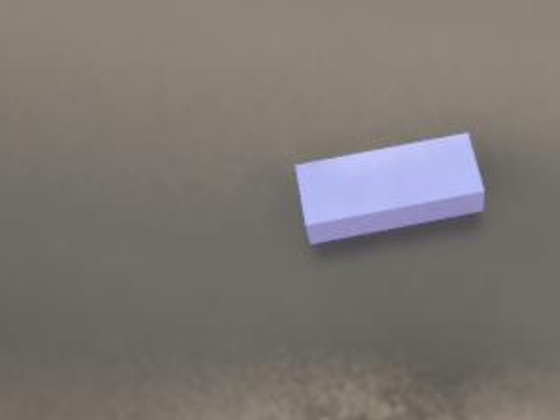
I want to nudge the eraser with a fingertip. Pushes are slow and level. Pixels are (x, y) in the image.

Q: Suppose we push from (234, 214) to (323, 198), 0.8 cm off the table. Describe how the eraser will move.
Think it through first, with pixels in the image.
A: In the image, it goes mostly right.
The center of mass is at (389, 188).
The push's line passes through the center of mass.
Pushing right, through the center of mass, slides it with almost no turn.
Answer: It slides along with almost no turn.
